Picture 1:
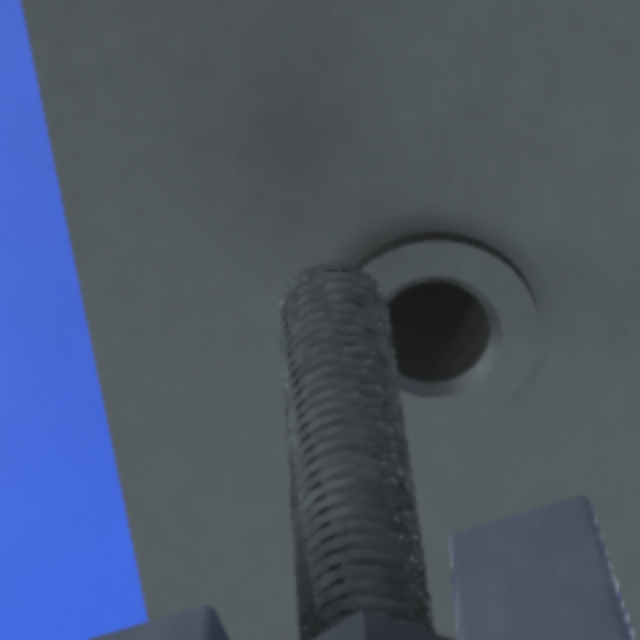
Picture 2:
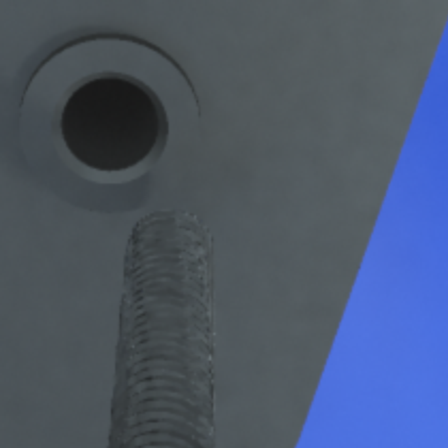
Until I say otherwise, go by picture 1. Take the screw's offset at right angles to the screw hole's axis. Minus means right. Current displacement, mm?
9.2 mm

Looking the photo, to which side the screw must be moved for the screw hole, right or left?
Right

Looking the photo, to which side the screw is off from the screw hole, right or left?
Left

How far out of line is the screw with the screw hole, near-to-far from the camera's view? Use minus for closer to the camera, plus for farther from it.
-8.3 mm

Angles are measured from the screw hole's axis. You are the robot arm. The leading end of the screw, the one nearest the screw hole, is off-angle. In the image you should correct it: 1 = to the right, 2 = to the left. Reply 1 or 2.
1

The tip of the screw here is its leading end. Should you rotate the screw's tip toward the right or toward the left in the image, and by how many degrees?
Toward the right, 2°
